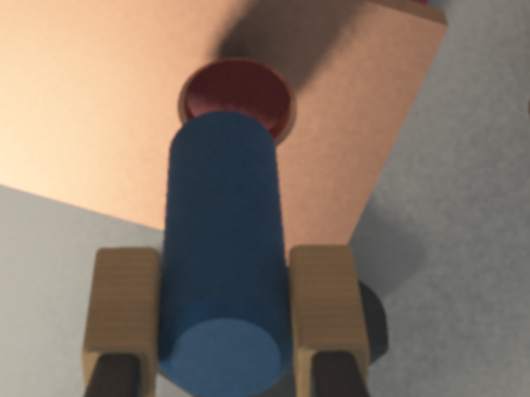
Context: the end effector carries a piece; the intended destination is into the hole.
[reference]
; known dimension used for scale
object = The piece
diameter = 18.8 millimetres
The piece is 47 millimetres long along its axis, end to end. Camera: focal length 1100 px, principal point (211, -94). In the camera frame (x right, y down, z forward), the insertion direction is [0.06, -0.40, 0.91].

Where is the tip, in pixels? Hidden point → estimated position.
(222, 149)
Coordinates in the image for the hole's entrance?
(237, 109)
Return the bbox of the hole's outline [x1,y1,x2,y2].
[183, 62, 291, 153]
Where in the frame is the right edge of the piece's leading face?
(264, 151)
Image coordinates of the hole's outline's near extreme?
(240, 62)
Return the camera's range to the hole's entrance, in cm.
20.3 cm
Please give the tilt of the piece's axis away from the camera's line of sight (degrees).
36
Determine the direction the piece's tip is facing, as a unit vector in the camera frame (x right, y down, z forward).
[0.00, -0.40, 0.92]
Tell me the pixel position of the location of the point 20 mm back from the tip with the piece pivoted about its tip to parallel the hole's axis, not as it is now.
(215, 226)
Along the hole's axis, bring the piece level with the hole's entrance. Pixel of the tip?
(225, 115)
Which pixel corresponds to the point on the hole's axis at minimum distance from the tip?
(234, 142)
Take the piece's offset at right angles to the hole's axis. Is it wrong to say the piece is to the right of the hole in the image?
Yes
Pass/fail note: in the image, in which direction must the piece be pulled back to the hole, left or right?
Right
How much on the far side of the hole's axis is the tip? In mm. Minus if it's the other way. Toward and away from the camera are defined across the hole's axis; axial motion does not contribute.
2
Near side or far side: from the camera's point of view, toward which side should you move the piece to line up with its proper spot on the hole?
Near side
